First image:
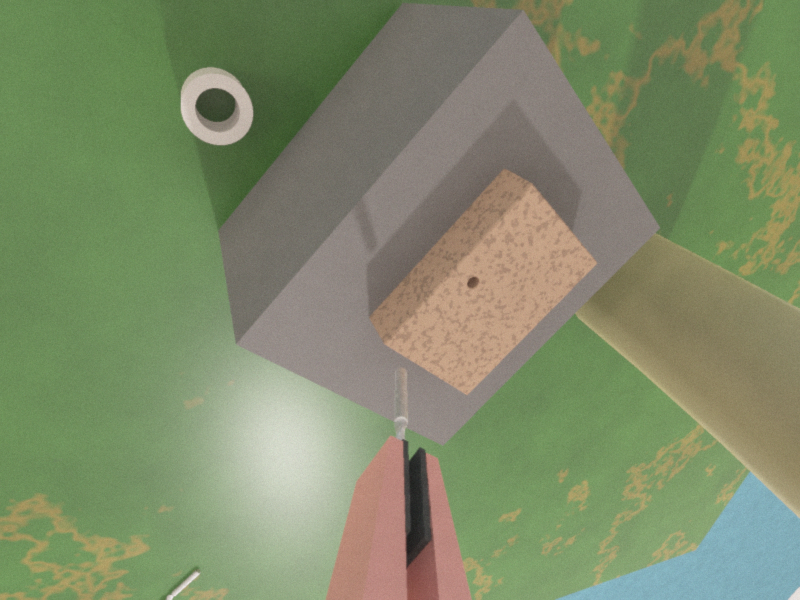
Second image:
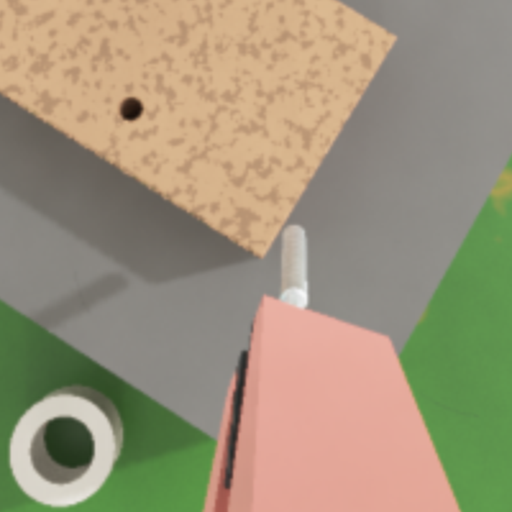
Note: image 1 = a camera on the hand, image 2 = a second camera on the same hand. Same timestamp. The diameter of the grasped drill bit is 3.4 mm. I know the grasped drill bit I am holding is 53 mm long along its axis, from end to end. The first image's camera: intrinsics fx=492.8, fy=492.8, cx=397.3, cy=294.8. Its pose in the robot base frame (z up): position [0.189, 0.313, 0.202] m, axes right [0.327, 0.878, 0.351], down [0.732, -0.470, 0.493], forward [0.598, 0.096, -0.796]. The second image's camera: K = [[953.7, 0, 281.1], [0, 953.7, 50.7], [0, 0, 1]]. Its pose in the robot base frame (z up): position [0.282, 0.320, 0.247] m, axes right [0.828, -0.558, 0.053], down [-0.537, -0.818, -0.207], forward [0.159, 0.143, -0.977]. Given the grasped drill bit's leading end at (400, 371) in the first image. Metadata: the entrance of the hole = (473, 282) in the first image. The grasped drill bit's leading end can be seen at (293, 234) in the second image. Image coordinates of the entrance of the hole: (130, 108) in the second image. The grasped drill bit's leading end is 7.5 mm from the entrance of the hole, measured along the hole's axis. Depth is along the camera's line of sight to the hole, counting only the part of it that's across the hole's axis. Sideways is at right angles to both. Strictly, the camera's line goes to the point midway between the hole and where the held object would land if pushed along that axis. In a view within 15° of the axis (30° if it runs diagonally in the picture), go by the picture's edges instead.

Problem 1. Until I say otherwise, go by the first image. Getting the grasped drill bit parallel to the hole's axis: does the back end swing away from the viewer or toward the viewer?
Away
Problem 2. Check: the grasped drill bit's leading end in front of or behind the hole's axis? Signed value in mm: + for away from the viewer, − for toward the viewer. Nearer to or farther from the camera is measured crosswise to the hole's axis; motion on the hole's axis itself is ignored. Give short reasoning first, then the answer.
Leading end at (400, 371), hole at (473, 282)
Gap along the axis ≈ 7.5 mm
Pushed straight in, it lands at (392, 356)
Its miss has a component of 9.8 px away from the viewer
Scale that way ≈ 2.48 px/mm
Offset = 9.8 / 2.48 = 4.0 mm
Final answer: 4.0
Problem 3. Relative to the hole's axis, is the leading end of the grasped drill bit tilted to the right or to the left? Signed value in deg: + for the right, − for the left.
13
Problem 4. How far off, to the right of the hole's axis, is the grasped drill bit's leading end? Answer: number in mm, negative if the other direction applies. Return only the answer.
-33.0
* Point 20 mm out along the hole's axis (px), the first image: (509, 318)
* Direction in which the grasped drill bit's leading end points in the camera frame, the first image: [0.00, -0.39, 0.92]
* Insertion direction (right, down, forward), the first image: [-0.35, -0.49, 0.80]
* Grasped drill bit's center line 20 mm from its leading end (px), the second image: (293, 289)
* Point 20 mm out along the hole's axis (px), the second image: (116, 88)
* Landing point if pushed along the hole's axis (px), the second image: (290, 235)
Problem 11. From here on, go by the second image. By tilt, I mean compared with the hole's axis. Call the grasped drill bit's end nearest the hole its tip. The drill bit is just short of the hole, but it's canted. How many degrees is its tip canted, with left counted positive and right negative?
-4°
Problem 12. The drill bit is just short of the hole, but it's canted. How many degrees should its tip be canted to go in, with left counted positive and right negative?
+4°
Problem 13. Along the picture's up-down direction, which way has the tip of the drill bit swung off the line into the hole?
Upward
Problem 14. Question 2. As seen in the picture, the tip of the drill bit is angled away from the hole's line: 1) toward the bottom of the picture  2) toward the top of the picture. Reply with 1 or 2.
2
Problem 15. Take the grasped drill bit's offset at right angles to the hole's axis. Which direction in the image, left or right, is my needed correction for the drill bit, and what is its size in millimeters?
Left, 26.3 mm
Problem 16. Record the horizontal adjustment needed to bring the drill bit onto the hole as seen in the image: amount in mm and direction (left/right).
26.3 mm left
